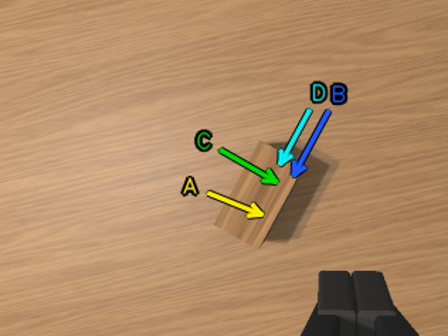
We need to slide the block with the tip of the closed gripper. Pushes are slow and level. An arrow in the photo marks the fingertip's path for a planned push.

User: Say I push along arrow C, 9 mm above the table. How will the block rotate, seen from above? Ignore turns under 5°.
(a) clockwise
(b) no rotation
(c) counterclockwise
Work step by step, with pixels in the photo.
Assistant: The push goes from [221, 150] to [275, 181].
In the photo, it goes mostly right.
The center of mass is at [262, 193].
The push's line passes above the center of mass.
Pushing right, above the center of mass, turns it clockwise.
Answer: a
